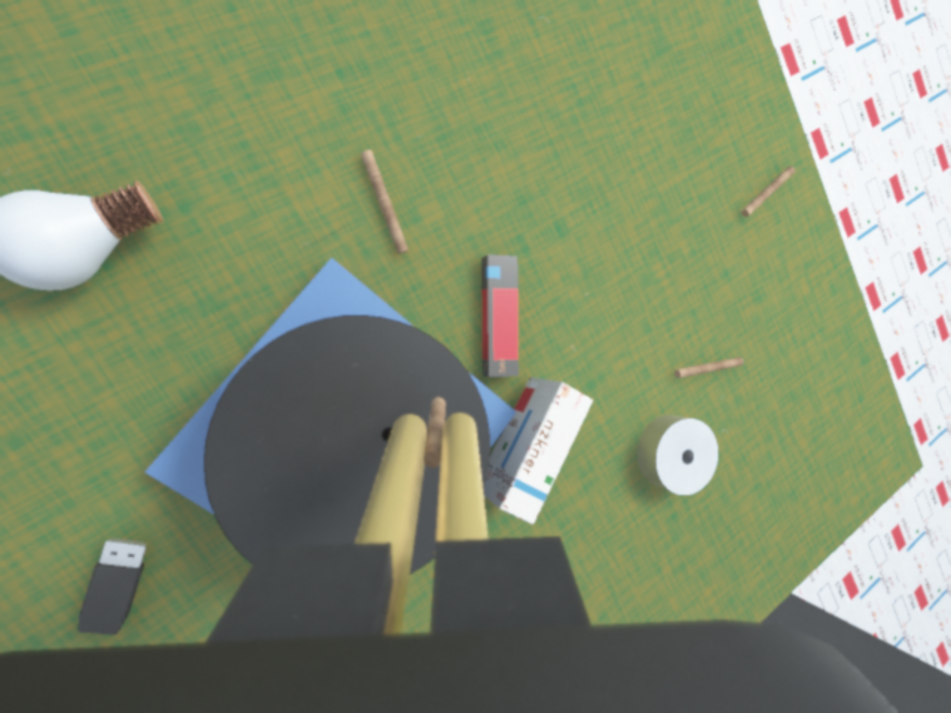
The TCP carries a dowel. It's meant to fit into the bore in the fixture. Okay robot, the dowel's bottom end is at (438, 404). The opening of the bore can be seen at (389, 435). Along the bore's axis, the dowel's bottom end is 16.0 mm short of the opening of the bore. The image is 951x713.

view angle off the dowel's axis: 19°
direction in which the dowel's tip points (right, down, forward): [-0.04, -0.23, 0.97]
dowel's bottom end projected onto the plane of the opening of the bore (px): (428, 399)
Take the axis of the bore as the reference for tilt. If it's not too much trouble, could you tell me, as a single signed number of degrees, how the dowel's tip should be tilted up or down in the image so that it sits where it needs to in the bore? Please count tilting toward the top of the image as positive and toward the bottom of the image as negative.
-12°
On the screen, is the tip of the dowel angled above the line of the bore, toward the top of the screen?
Yes
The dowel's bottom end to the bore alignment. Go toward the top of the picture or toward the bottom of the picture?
down
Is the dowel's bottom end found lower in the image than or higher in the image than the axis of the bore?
higher
